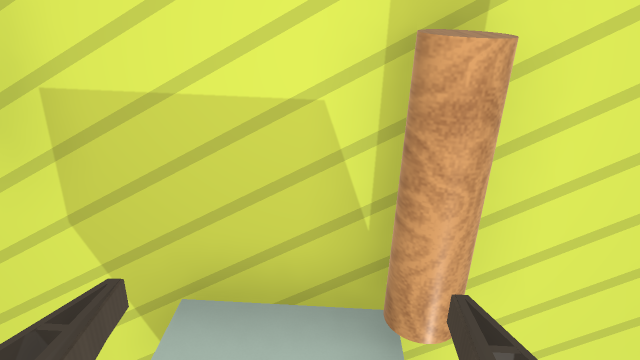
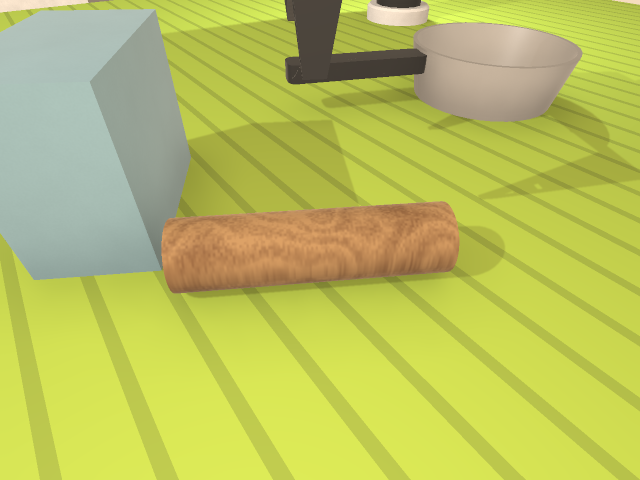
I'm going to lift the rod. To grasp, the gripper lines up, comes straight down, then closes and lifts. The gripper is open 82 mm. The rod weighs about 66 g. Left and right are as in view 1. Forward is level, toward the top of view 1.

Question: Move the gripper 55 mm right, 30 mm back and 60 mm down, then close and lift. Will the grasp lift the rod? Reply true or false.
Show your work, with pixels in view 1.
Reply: Open fingertips: (338, 263) and (543, 272)
Their height above the table: 29 mm
Way in: clear.
The fingers overlap it by 5 mm from their tips.
They meet a corner or a slope.
That's too steep for friction to hold.
Answer: false
